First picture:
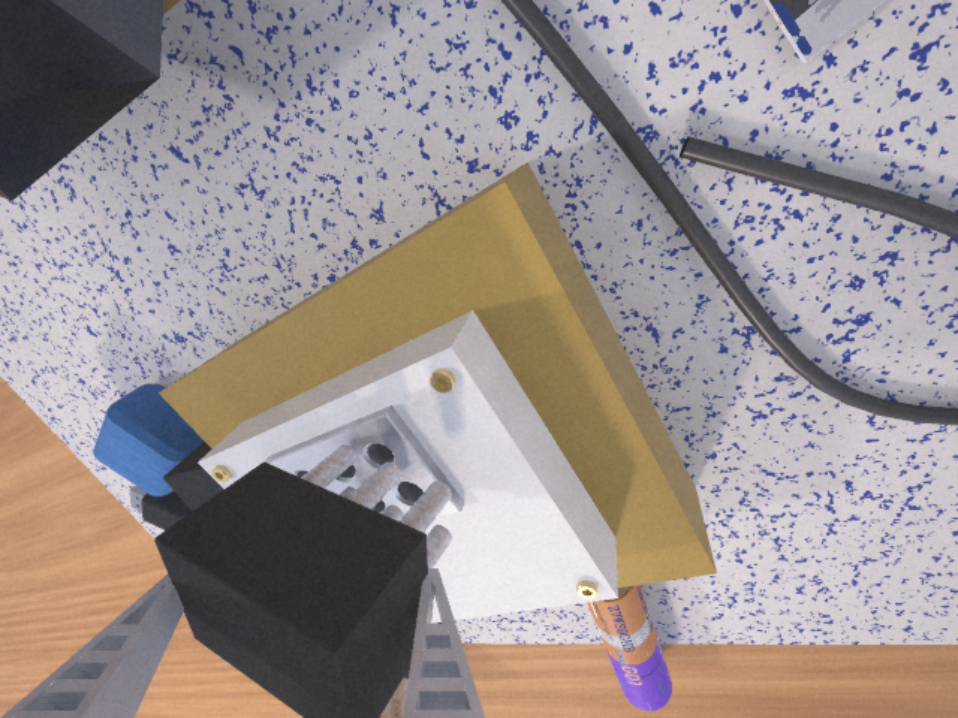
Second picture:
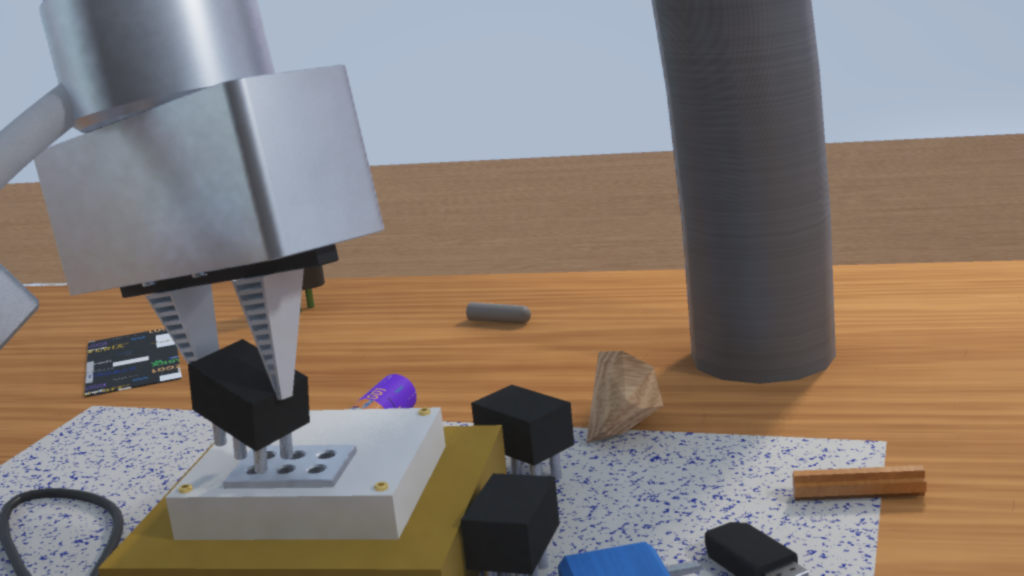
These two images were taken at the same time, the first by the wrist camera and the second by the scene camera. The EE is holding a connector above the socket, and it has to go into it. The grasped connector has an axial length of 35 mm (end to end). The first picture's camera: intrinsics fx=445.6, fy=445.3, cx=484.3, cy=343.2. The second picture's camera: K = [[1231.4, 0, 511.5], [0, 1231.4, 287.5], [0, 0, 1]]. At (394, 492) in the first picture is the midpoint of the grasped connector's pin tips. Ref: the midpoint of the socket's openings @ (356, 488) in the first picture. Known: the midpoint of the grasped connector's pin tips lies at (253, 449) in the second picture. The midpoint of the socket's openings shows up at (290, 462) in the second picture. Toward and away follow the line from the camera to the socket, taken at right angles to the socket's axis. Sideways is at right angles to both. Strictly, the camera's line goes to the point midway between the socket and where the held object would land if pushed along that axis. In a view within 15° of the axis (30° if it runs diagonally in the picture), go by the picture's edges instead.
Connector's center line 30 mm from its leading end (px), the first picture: (280, 613)
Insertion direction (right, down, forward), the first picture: [0.22, -0.47, 0.86]
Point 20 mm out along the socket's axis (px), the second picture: (282, 412)
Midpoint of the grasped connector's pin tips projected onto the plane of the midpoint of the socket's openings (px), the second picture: (255, 461)
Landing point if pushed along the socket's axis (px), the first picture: (403, 475)
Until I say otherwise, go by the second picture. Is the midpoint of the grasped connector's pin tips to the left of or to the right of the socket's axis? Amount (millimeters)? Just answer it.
Left, 12.7 mm
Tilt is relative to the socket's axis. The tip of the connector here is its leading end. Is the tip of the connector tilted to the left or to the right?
The tip is tilted to the left.
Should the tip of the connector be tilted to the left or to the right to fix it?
The tip should be tilted to the right.
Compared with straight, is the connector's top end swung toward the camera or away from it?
The top end is swung toward the camera.
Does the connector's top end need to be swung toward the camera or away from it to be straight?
The top end needs to be swung away from the camera.
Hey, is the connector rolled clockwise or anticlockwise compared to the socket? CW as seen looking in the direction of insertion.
Clockwise
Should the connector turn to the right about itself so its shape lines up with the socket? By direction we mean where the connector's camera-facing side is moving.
Yes
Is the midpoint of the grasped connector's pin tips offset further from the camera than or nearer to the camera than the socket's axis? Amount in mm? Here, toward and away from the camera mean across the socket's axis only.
Further, 6.4 mm
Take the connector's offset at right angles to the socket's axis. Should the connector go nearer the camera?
Yes
